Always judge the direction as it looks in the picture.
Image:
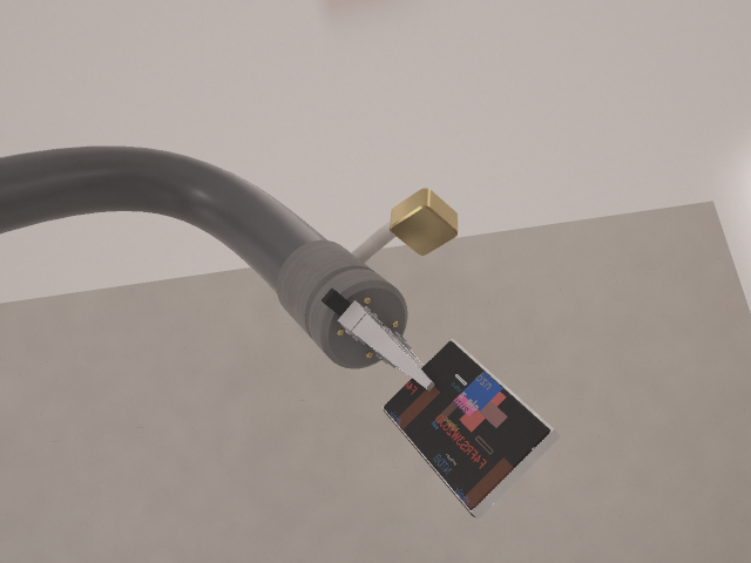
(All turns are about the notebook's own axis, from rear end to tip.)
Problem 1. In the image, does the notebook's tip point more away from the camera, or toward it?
toward

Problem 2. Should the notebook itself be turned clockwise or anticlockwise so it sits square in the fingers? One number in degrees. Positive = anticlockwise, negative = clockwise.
5
